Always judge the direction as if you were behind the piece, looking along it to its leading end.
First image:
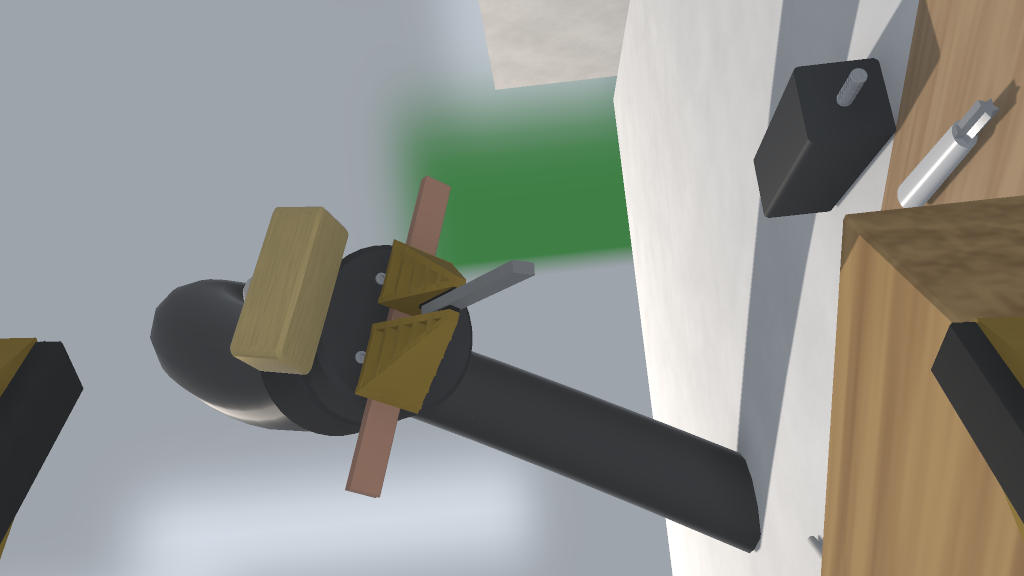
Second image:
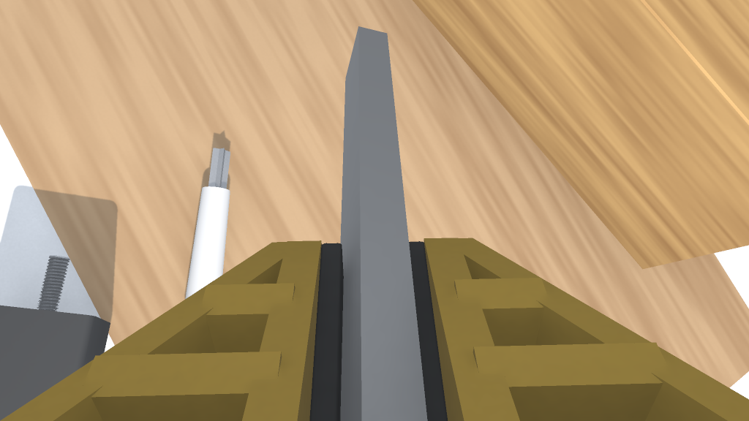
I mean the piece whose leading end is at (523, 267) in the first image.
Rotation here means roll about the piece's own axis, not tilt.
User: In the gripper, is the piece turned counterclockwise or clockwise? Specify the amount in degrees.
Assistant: Clockwise, 15 degrees
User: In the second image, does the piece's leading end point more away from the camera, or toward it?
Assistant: Away
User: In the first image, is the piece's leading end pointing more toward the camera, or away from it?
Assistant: Toward
